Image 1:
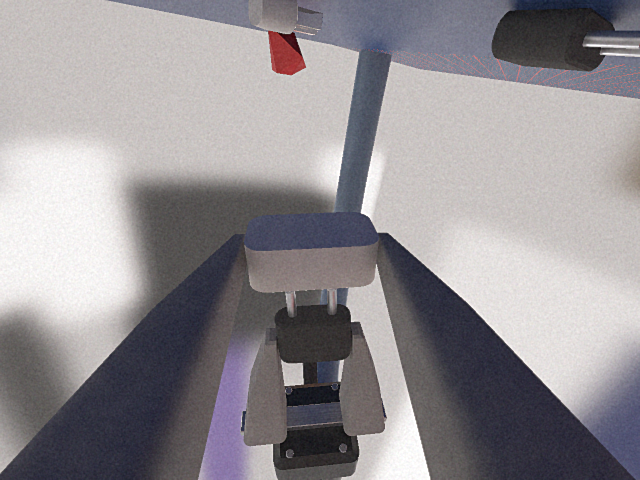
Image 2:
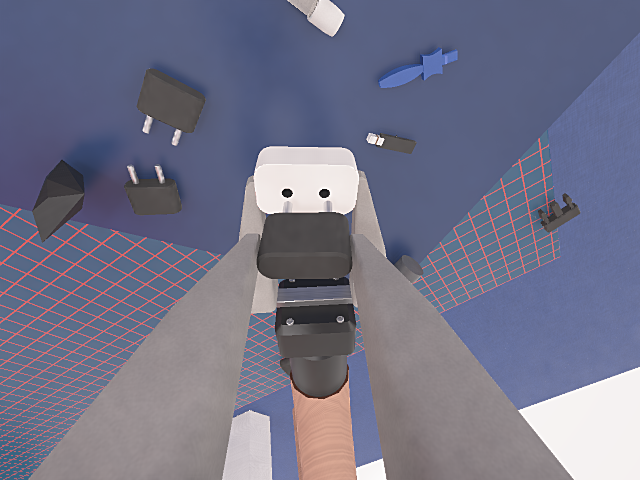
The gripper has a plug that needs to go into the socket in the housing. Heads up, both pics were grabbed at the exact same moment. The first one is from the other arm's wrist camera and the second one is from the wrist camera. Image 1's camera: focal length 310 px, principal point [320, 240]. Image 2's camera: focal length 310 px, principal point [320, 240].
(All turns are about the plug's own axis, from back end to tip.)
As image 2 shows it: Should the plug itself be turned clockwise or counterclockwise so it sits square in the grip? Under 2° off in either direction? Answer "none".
clockwise

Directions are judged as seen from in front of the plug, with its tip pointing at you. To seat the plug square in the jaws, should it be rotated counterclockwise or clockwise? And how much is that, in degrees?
counterclockwise, 3°

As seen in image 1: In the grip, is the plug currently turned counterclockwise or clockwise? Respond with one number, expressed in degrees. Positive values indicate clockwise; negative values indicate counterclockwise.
3
